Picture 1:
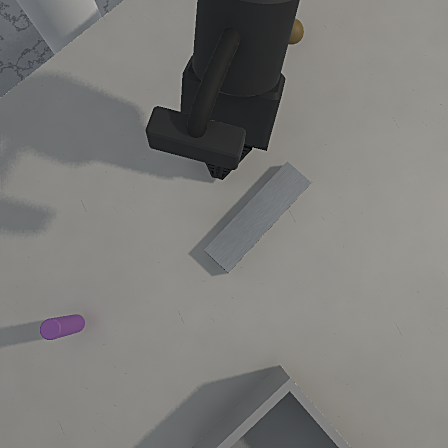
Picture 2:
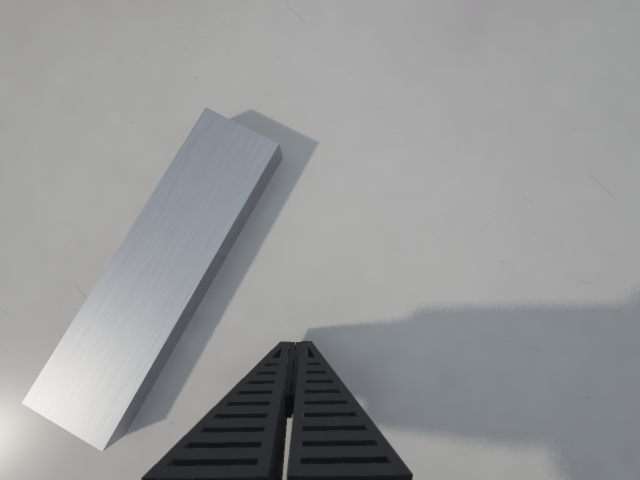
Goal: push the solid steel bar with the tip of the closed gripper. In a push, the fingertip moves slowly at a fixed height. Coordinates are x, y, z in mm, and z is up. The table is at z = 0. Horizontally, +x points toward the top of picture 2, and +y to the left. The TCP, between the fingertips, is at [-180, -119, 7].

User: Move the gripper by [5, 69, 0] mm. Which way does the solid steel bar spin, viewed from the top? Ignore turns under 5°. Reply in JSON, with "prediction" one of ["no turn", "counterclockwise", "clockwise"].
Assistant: {"prediction": "clockwise"}

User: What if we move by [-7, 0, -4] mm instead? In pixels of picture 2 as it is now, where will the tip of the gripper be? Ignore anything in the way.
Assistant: [296, 368]

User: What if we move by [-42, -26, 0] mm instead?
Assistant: [366, 470]
